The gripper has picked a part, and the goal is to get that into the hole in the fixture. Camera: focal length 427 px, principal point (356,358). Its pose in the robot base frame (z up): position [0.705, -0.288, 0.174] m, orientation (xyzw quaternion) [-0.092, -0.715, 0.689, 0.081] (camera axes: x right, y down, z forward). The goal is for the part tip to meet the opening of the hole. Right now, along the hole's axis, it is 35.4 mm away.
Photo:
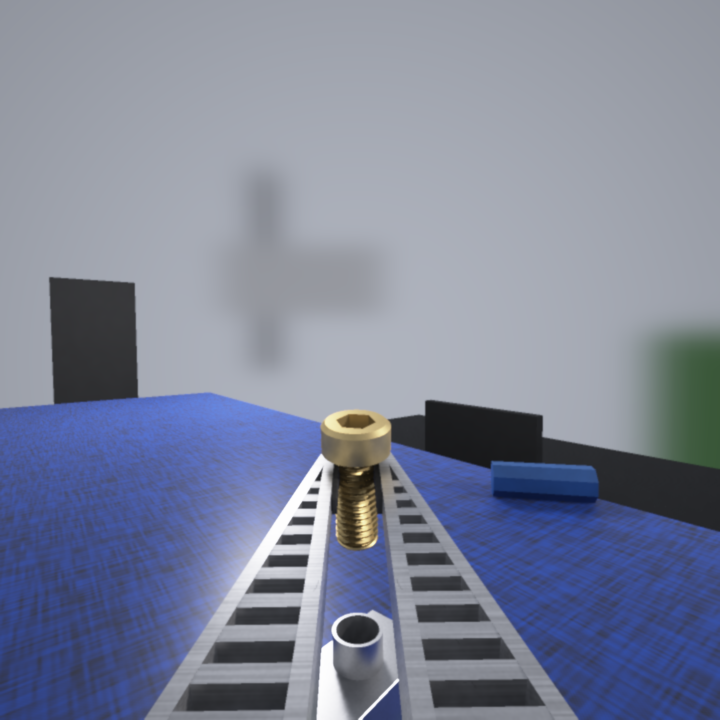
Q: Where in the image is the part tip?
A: (357,537)
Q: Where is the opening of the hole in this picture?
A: (357,629)
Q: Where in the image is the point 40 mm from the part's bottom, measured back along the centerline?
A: (355,441)
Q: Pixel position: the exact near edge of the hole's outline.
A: (357,644)
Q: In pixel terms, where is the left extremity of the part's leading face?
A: (338,538)
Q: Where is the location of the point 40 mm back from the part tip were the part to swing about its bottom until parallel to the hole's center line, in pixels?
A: (356,433)
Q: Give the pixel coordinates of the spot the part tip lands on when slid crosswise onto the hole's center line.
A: (356,538)
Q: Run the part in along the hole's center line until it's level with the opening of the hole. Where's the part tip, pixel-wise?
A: (358,628)
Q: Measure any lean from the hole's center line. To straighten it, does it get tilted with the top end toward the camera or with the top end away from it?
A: Top away
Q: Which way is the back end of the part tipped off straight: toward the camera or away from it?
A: The back end is tipped toward the camera.
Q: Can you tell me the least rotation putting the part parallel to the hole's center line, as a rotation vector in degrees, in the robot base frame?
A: [12, -3, 0]
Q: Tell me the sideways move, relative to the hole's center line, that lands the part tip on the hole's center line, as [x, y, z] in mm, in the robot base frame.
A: [0.2, 0.0, 0.0]
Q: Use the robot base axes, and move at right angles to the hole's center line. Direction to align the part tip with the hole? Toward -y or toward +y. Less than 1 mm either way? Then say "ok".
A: ok
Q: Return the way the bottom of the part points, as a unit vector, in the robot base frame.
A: [-0.05, -0.21, -0.98]
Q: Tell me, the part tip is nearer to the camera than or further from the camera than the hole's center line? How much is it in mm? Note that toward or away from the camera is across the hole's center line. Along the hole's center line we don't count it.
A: Further, 0.1 mm
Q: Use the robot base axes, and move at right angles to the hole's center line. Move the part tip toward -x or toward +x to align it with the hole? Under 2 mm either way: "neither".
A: neither
